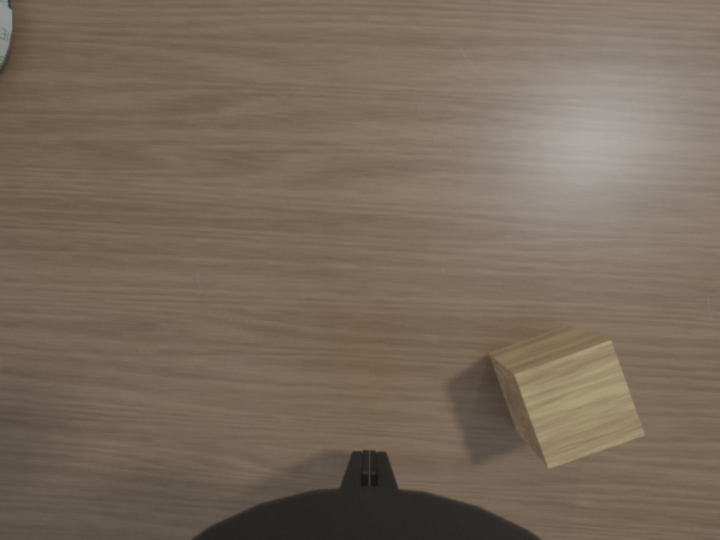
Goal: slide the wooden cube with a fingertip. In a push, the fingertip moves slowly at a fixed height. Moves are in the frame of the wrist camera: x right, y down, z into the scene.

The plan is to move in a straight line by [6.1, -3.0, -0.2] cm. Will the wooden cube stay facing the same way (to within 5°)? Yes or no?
No
